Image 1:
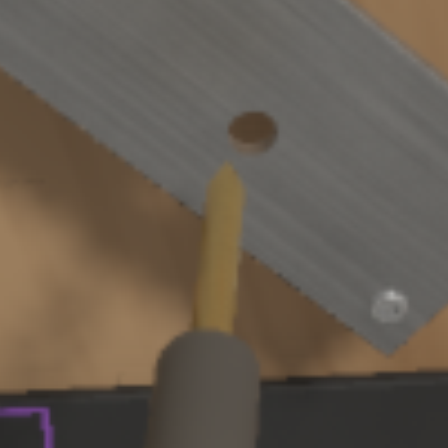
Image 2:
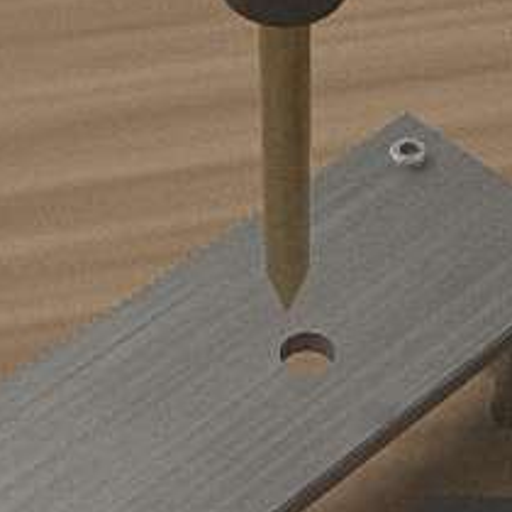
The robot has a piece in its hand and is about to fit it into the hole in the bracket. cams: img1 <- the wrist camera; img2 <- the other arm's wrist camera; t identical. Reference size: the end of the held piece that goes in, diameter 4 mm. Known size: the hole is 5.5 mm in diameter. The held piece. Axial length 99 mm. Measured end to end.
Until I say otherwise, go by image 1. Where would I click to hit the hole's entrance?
(252, 133)

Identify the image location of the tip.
(227, 163)

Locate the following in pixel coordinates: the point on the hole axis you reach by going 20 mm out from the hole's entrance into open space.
(266, 227)

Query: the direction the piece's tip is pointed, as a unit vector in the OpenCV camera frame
[0.12, -0.58, 0.81]

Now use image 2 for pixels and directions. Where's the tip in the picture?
(287, 307)

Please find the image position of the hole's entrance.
(307, 353)

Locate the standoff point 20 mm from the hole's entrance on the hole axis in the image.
(310, 200)

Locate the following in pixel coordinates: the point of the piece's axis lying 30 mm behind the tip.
(285, 69)

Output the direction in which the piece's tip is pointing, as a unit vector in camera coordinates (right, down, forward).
[-0.03, 0.50, 0.87]

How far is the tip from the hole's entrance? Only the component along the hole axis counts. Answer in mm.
9.7 mm

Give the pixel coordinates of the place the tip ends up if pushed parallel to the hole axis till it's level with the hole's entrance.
(287, 378)

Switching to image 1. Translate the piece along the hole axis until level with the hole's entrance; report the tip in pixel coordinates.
(222, 120)

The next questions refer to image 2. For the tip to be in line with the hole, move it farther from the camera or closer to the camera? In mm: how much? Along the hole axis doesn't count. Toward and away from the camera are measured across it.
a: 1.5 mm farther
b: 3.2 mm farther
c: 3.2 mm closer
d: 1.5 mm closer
b

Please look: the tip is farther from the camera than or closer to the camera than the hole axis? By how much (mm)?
closer, 3.2 mm

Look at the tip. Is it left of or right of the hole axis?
left

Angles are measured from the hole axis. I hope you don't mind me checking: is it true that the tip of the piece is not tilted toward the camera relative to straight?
Yes

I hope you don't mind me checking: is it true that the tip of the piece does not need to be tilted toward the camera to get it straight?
No
